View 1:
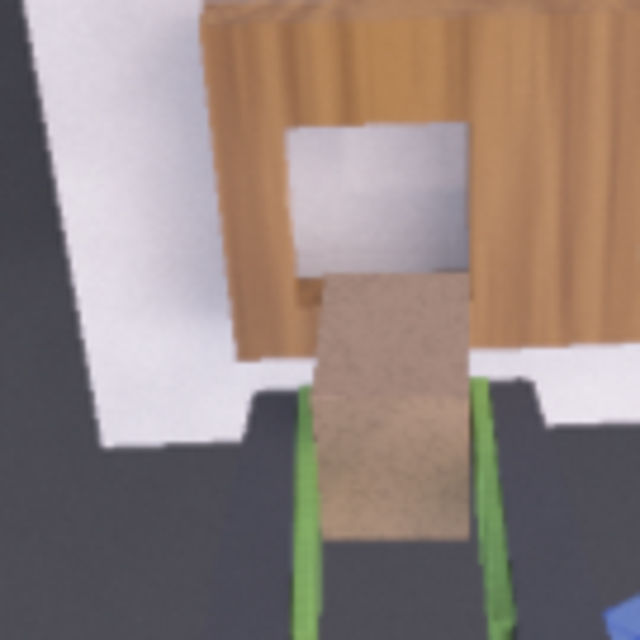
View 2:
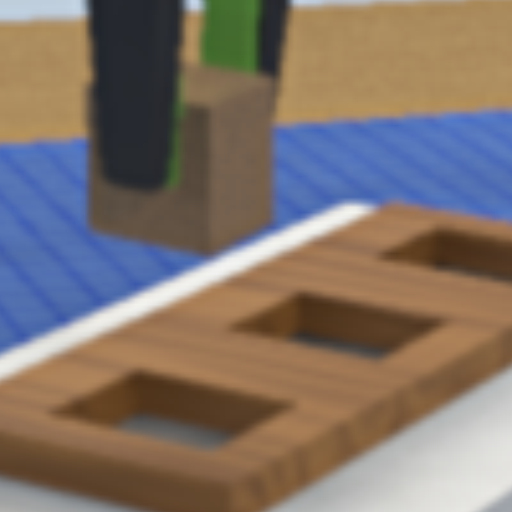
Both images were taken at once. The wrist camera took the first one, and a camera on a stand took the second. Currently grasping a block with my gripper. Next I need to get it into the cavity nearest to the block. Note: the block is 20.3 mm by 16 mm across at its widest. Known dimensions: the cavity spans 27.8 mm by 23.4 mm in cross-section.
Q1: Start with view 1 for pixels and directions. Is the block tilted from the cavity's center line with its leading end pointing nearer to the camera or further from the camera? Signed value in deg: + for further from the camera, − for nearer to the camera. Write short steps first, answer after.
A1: Leading end at (399, 341)
20 mm back along its center line: (393, 460)
If it were straight, that would be at (405, 457)
The difference has a component of 2.8 px further from the camera
At about 7.06 px/mm, that's 2.8 / 7.06 = 0.4 mm
Its back end leans asin(0.4 / 20) = 1° that way, so its leading end points nearer to the camera
So: -1
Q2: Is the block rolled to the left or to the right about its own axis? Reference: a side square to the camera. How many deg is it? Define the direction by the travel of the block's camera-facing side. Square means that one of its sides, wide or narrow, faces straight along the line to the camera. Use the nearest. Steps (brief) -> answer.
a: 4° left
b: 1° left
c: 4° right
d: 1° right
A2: Across its leading end, its midline runs from (330, 342) to (468, 341)
Square to the camera, that would run from (330, 338) to (468, 345)
So it's rolled about 4° to the left
So: a
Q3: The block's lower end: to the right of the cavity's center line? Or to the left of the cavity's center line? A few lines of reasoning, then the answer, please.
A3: Leading end at (399, 341), cavity at (380, 218)
Gap along the axis ≈ 26.3 mm
Pushed straight in, it lands at (393, 217)
Its miss has a component of 13.2 px to the right
Scale that way ≈ 7.77 px/mm
Offset = 13.2 / 7.77 = 1.7 mm
So: Right
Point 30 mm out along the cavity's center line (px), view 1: (385, 361)
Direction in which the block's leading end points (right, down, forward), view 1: [-0.01, -0.58, 0.82]
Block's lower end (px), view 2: (181, 228)
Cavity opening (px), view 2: (173, 408)
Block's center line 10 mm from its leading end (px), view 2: (180, 160)
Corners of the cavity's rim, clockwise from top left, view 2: (44, 414), (138, 369), (299, 404), (210, 452)
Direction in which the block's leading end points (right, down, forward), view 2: [-0.01, 0.94, 0.35]
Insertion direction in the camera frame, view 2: [-0.03, 0.96, 0.29]
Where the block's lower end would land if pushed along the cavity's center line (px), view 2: (180, 405)
